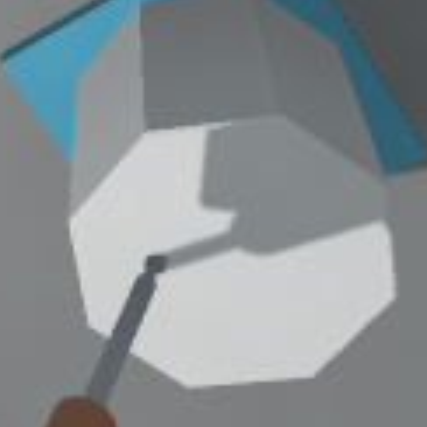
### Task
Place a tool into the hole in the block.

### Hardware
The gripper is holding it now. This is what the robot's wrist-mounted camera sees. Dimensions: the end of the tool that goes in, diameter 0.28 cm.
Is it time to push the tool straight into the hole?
No. Tilt the tool's tail end 15° right, pivoting on its tip. Shift the tool 1 mm right. Then slide it straight in.
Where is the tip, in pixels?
[153, 266]
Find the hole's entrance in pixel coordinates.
[157, 265]
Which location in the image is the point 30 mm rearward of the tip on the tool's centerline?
[92, 405]
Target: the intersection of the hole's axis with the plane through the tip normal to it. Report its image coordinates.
[157, 266]
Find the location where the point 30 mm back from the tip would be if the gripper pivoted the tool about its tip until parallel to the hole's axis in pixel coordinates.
[160, 409]
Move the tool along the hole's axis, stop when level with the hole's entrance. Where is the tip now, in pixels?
[153, 265]
